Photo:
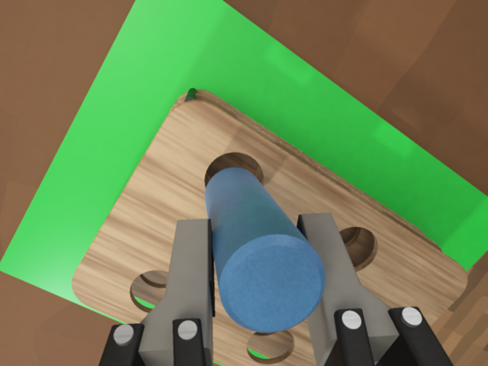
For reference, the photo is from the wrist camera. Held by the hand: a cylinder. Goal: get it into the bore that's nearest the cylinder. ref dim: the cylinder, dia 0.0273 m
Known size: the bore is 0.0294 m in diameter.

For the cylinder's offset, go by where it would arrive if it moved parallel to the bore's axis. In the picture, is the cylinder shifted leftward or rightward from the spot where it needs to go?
It's shifted leftward.
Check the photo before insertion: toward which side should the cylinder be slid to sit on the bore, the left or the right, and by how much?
The right, 1.7 mm
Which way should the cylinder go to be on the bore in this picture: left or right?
right
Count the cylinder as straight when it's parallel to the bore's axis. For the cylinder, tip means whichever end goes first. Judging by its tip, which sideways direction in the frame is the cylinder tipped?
Left
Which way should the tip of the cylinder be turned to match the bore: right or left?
Right
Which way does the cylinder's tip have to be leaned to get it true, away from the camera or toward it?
Toward
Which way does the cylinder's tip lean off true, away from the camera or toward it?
Away
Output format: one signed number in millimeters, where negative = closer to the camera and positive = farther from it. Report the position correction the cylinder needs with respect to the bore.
-3.8
